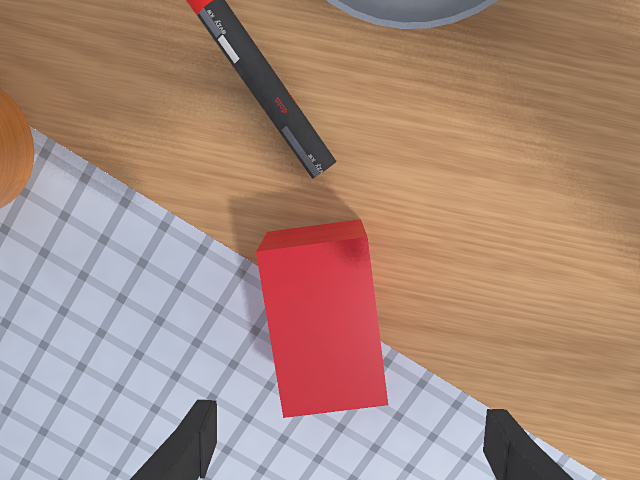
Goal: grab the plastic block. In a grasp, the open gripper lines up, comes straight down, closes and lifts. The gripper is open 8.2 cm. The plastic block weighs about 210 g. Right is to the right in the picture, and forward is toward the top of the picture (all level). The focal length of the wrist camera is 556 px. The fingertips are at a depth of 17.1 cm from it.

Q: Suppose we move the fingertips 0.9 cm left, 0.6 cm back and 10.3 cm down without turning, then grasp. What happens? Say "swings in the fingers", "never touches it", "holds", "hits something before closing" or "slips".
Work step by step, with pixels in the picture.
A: Open fingertips: [240, 323] and [407, 328]
Their height above the table: 4.8 cm
Way in: clear.
The fingers overlap it by 0.4 cm from their tips.
Width at the pads: 5.5 cm
Once gripped, the pads press on it about 10° from head-on.
Weight: about 210 g
Center of mass: [324, 313], 0.1 cm horizontally from the middle of where it's gripped
The pads can hold that.
Answer: holds

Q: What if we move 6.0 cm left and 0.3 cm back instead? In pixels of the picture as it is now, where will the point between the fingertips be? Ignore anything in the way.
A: [154, 434]

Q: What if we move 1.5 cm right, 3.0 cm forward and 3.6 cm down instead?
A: [389, 296]
